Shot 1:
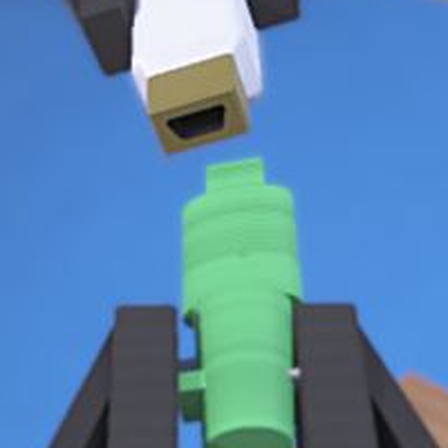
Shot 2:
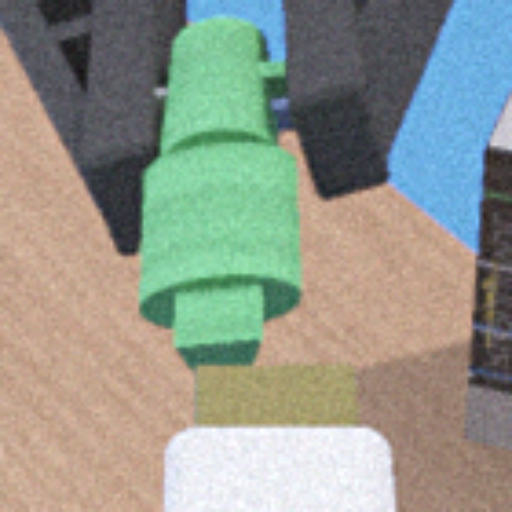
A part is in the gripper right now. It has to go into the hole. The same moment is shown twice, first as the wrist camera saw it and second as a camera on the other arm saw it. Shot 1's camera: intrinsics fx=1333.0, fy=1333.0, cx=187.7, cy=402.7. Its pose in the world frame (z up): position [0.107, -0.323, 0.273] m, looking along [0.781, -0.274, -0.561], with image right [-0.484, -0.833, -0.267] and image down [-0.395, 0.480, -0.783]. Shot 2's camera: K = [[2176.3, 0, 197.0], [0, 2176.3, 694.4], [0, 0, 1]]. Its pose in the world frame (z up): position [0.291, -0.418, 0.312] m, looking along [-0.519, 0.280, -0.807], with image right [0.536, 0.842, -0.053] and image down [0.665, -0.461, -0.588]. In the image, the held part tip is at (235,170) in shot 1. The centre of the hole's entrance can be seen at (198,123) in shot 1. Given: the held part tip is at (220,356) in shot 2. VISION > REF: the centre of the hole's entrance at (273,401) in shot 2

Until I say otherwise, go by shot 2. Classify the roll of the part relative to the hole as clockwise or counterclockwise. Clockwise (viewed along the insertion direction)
clockwise

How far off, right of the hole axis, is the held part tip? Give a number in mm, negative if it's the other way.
-3

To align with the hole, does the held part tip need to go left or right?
right

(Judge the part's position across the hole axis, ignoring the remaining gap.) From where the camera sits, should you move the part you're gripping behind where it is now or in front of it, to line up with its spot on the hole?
In front

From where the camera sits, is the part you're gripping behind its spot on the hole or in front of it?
Behind
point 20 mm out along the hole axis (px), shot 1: (202,252)
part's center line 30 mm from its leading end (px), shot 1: (245,392)
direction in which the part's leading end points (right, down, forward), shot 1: [0.00, -0.70, 0.71]
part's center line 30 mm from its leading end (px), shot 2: (220,95)
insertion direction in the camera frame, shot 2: [0.00, 0.71, -0.71]
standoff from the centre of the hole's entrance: 7 mm
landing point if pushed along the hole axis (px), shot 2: (220,426)
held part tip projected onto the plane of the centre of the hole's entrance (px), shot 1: (233,130)

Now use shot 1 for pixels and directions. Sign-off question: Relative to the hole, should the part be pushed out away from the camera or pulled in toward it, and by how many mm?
In toward the camera, 1 mm
